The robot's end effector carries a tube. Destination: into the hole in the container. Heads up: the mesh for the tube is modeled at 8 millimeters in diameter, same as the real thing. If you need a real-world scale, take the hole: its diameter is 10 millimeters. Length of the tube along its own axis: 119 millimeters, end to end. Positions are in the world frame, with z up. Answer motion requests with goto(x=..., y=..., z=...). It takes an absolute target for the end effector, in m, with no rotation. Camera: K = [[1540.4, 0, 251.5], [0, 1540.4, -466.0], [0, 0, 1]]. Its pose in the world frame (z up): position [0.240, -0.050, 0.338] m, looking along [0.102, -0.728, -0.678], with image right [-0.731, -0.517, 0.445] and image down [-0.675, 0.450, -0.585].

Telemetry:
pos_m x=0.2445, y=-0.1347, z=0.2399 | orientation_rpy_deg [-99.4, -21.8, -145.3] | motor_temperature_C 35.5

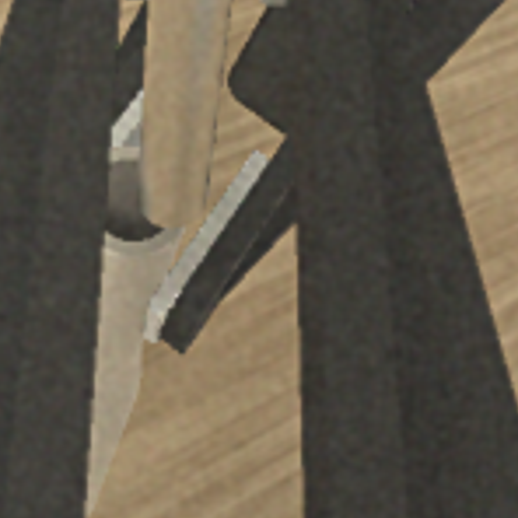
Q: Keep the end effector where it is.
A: goto(x=0.2445, y=-0.1347, z=0.2399)
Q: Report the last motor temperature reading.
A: 35.5 C
